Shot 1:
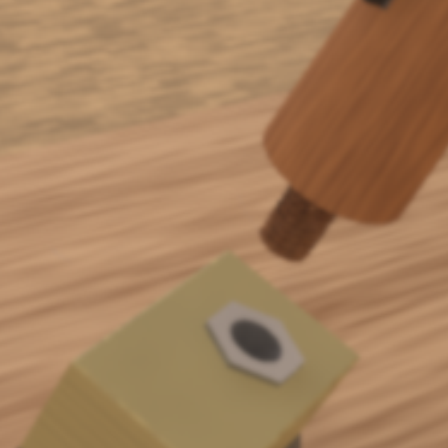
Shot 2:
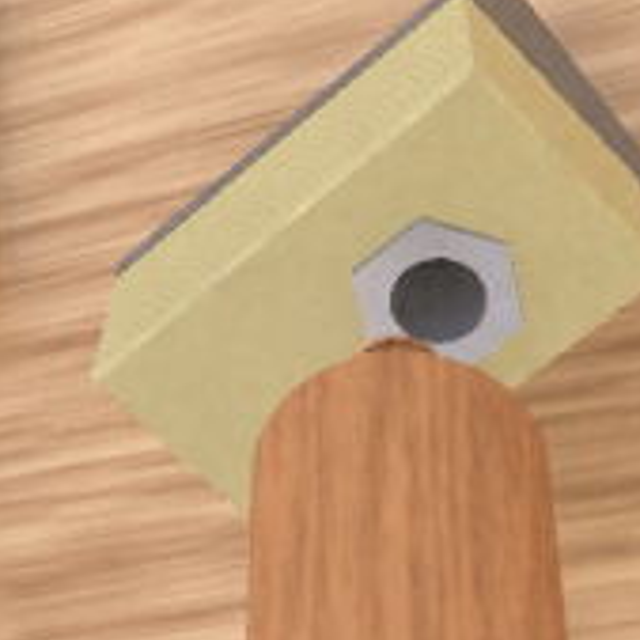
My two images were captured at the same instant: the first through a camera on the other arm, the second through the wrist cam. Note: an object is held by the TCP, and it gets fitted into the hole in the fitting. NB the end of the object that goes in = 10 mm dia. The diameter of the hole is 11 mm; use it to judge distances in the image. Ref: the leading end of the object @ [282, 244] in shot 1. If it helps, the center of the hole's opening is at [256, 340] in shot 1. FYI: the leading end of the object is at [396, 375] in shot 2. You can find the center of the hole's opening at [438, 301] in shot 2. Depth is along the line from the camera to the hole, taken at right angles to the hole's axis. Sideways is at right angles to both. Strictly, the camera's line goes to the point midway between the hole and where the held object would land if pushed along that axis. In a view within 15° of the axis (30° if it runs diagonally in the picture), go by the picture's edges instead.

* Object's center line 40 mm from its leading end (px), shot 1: [406, 64]
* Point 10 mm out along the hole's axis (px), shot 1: [282, 304]
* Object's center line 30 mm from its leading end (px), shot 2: [403, 565]
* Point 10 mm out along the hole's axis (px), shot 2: [442, 348]
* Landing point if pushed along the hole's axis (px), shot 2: [392, 274]
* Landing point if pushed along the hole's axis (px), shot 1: [228, 323]
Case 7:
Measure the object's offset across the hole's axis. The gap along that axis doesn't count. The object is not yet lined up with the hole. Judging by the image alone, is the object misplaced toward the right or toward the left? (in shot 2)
Toward the left
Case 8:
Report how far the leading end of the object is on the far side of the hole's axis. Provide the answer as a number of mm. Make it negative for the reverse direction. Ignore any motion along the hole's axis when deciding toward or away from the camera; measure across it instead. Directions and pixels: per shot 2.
-3.7
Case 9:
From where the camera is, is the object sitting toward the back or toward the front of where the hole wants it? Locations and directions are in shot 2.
front
